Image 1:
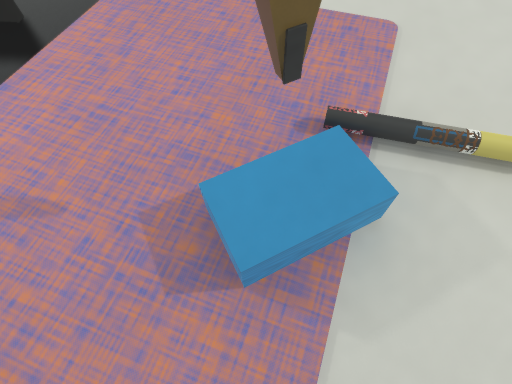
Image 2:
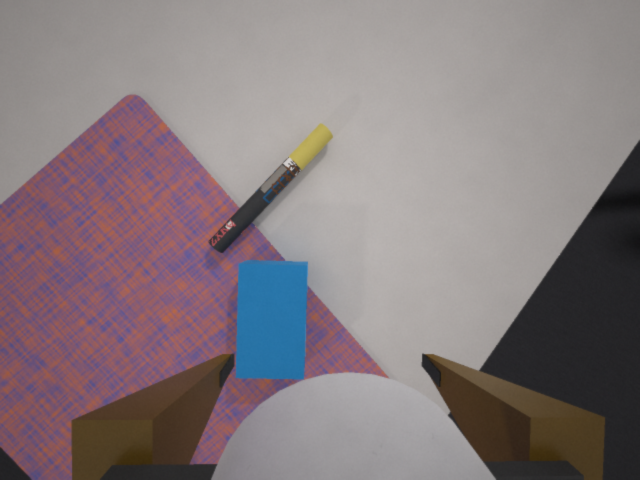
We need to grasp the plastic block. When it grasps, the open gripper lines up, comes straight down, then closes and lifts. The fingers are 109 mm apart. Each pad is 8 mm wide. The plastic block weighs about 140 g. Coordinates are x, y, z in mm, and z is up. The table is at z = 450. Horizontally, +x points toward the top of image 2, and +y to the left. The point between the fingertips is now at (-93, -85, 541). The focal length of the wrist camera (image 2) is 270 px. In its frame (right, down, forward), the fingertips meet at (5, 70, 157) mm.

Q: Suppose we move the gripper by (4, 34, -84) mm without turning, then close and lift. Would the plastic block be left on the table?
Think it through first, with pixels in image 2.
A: Open fingertips: (223, 311) and (346, 311)
Their height above the table: 7 mm
Way in: clear.
The fingers overlap it by 22 mm from their tips.
Width at the pads: 55 mm
Once gripped, the pads press on it head-on.
Weight: about 140 g
Center of mass: (274, 316), 2 mm horizontally from the middle of where it's gripped
The pads can hold that.
Answer: No.

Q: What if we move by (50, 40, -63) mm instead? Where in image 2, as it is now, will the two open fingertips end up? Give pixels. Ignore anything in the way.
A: (205, 261) and (341, 263)

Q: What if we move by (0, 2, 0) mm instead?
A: (230, 359) and (417, 359)

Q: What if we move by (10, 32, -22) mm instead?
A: (195, 329) and (361, 329)

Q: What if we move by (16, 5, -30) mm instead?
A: (239, 315) and (397, 316)

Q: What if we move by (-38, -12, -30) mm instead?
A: (264, 393) and (420, 392)

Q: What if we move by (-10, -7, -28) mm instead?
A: (257, 354) and (415, 354)

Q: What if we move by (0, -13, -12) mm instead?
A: (260, 350) and (434, 350)

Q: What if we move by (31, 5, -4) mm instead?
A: (226, 304) and (410, 305)
